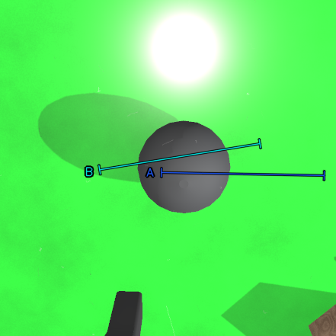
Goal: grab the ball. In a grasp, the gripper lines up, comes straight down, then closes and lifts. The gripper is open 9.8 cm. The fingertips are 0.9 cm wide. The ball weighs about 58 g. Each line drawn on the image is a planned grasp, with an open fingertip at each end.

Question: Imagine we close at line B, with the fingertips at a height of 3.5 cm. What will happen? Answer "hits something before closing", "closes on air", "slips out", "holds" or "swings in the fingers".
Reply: holds
